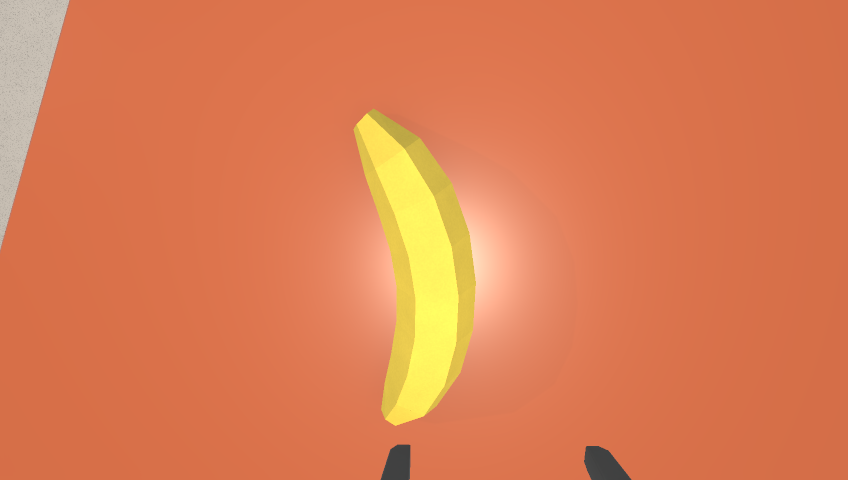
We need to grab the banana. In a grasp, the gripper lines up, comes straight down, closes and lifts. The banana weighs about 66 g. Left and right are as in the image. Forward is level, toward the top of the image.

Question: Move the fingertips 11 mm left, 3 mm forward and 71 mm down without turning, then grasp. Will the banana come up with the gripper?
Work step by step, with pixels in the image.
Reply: Open fingertips: [386, 306] and [486, 307]
Their height above the table: 30 mm
Way in: clear.
Between the pads: nothing. They close 3 mm short of it.
Answer: No

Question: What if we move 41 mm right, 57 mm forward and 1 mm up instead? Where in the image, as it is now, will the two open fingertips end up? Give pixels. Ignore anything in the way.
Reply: [636, 183] and [846, 185]

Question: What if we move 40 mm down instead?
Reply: [415, 356] and [537, 357]
